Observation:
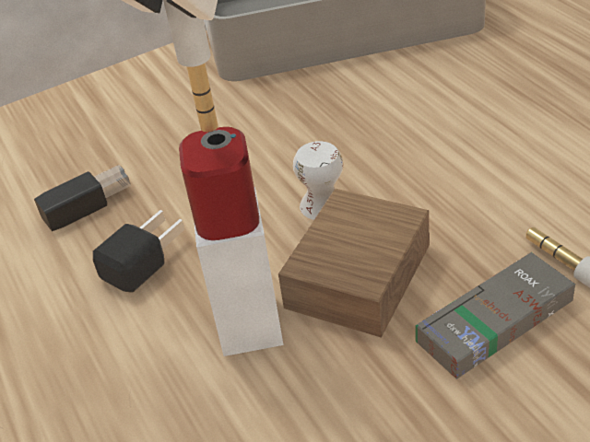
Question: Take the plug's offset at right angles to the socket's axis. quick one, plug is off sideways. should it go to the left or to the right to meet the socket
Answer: to the right
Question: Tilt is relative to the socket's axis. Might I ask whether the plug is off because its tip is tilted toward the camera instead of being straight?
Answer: No
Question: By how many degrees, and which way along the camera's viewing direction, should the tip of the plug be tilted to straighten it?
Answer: 1.8° toward the camera
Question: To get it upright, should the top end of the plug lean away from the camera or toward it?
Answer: away
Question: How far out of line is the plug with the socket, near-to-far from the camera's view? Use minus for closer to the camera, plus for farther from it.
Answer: -3 mm
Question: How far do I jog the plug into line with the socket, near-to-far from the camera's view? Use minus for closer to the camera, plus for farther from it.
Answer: +3 mm
